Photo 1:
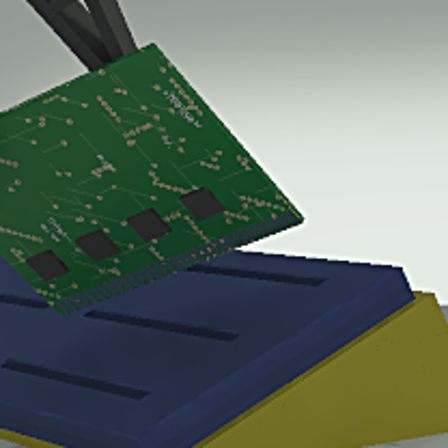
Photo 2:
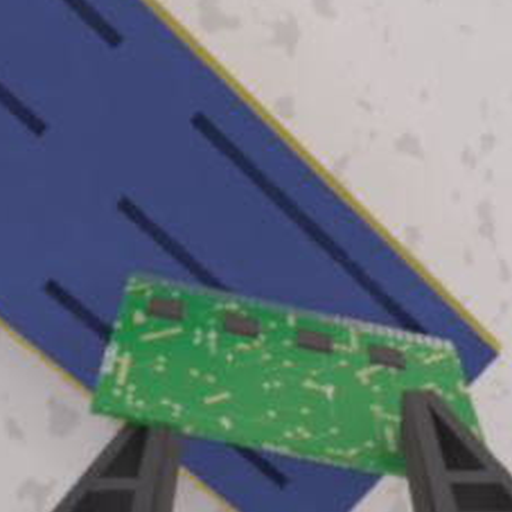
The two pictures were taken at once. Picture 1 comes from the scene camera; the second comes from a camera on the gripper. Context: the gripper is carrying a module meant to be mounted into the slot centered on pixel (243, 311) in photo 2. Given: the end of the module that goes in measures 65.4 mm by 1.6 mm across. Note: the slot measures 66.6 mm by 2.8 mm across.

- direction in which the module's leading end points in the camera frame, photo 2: [0.02, -0.53, 0.85]
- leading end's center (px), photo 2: (294, 310)

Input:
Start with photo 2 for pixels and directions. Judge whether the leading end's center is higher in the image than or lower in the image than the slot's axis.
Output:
higher
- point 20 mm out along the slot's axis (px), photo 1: (116, 238)

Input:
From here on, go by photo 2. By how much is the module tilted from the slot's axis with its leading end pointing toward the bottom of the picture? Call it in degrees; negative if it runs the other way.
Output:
-16
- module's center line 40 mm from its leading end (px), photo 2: (298, 423)
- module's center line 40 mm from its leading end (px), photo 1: (52, 132)
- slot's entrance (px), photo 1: (156, 323)

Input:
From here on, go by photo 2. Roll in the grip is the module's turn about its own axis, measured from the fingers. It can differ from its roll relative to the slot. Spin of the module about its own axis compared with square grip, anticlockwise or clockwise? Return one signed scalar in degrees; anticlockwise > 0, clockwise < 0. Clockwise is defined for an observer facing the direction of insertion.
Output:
-16
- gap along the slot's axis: 9.0 mm
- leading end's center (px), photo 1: (179, 269)
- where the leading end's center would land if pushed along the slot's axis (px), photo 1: (197, 307)
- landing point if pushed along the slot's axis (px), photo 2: (285, 302)
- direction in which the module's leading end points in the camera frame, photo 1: [0.54, 0.66, 0.52]
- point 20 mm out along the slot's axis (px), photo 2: (259, 332)

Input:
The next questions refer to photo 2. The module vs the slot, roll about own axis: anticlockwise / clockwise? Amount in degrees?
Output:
anticlockwise, 31 degrees

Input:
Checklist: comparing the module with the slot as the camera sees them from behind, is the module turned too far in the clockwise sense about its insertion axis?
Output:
No

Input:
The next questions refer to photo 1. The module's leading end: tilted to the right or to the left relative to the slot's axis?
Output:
right

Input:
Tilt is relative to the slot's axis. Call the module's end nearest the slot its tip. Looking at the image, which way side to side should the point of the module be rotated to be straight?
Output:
Left

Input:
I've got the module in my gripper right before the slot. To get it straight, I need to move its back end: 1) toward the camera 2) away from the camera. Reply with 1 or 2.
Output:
2
